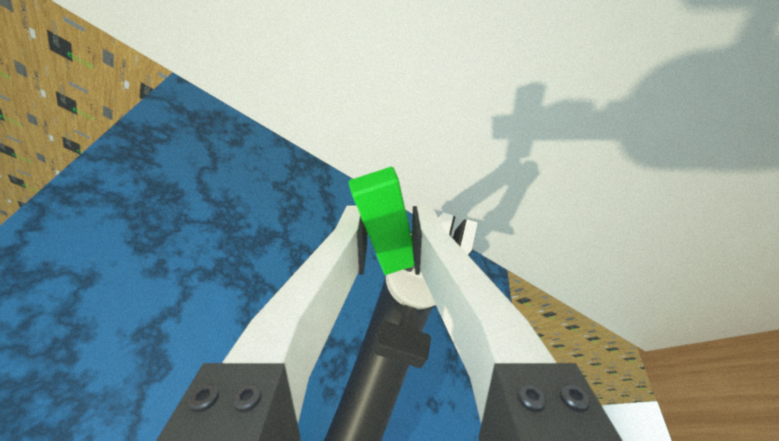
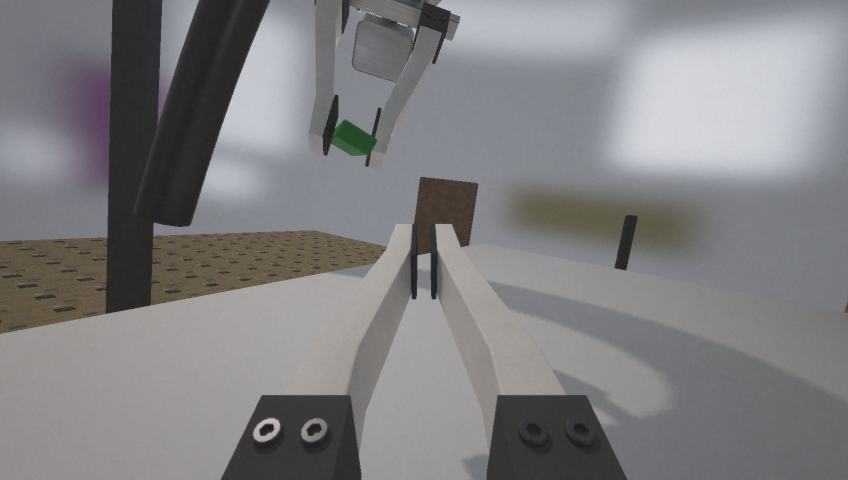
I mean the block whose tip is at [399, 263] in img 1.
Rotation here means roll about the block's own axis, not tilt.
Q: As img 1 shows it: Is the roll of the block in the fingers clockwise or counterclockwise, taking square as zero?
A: counterclockwise
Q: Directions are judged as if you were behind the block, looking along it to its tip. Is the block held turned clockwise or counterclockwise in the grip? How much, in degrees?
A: counterclockwise, 16°
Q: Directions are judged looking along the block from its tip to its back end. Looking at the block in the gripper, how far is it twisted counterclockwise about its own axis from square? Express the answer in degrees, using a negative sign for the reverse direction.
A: -16
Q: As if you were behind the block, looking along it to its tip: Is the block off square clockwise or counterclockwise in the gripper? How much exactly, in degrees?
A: counterclockwise, 16°
